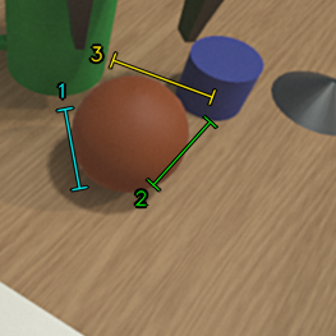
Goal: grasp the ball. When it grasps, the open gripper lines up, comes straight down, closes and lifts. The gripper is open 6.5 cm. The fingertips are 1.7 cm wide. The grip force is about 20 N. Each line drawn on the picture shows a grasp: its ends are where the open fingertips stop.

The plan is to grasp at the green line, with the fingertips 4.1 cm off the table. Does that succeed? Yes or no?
No
